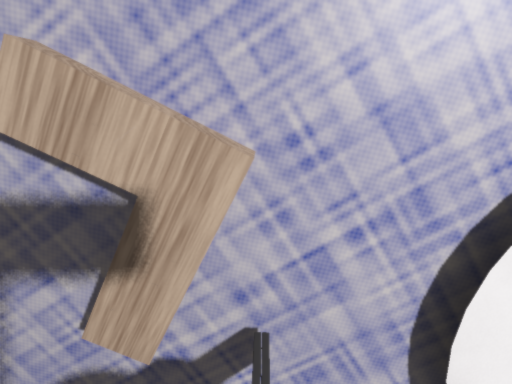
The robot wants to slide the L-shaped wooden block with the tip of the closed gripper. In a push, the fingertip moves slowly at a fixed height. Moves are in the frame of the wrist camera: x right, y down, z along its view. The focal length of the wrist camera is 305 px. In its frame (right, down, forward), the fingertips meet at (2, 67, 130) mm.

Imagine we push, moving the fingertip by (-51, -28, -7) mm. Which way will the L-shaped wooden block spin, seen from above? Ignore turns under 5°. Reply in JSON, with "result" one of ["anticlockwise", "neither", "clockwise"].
{"result": "clockwise"}
